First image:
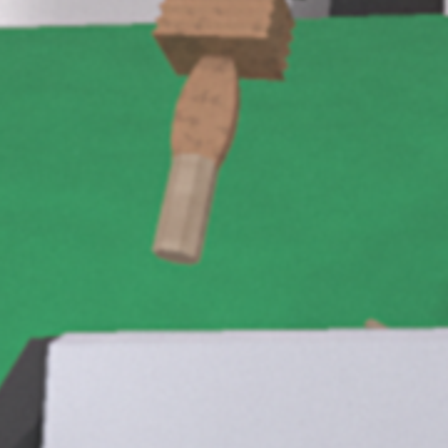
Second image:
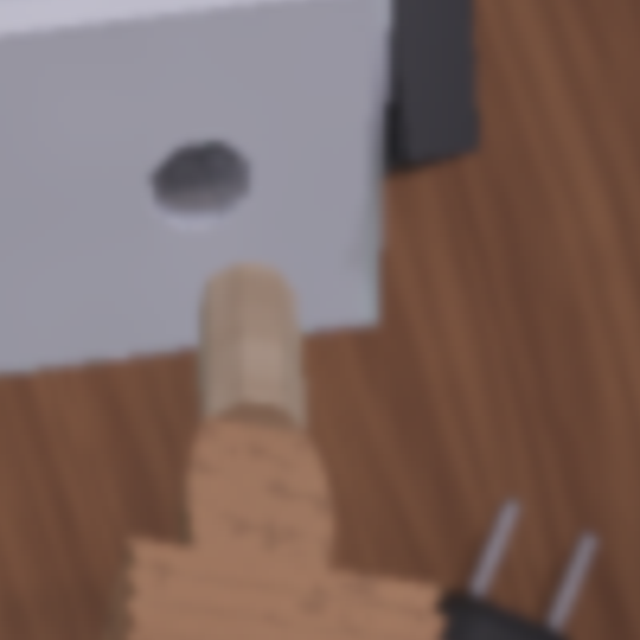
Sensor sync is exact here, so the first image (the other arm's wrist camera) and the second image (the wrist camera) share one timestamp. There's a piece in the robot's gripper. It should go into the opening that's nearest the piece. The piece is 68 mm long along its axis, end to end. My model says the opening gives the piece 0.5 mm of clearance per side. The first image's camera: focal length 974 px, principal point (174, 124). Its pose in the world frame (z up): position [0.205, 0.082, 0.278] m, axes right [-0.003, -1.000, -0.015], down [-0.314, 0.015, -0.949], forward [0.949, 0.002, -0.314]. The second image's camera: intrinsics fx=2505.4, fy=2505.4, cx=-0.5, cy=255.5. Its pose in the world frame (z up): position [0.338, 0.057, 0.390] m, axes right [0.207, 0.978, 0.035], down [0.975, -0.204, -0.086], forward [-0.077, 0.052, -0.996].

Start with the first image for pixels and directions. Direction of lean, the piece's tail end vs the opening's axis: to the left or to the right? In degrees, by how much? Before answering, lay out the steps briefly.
Tip at (175, 257)
30 mm back along its center line: (216, 72)
If it were straight, that would be at (176, 69)
The difference has a component of 39.5 px to the right
At about 6.46 px/mm, that's 39.5 / 6.46 = 6.1 mm
Its tail end leans asin(6.1 / 30) = 12° that way, so its tip points to the left
Answer: right, 12°
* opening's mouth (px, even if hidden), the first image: (178, 354)
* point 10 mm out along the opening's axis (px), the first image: (178, 283)
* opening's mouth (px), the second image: (201, 185)
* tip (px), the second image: (248, 296)
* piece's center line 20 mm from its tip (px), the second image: (254, 495)
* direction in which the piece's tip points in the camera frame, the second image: [0.06, -0.62, 0.79]
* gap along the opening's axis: 13.8 mm
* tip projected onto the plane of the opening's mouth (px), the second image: (206, 184)
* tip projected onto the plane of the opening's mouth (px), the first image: (175, 354)
